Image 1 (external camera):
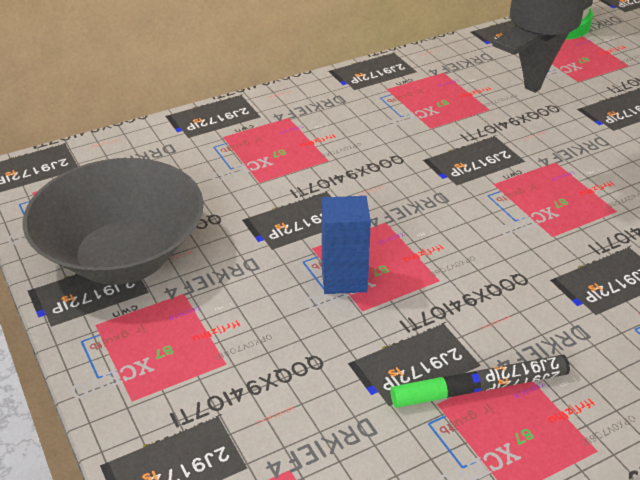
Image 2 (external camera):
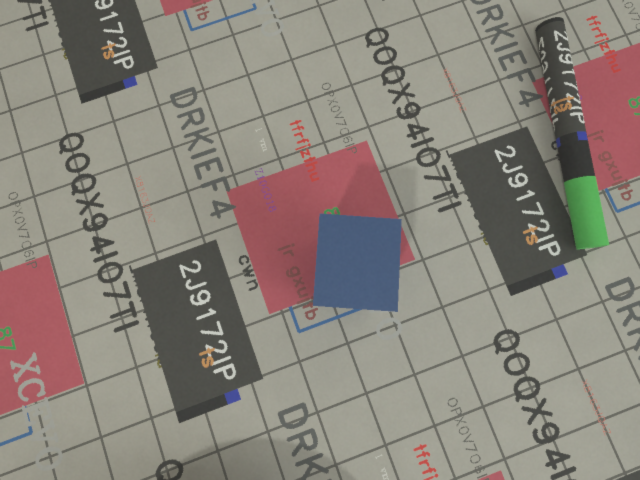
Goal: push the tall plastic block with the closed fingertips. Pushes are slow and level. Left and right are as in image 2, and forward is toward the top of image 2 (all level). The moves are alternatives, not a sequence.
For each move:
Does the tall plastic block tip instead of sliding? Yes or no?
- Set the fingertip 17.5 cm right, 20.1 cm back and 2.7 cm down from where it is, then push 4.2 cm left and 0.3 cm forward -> Yes
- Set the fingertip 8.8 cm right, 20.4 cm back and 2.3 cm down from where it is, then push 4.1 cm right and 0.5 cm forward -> Yes
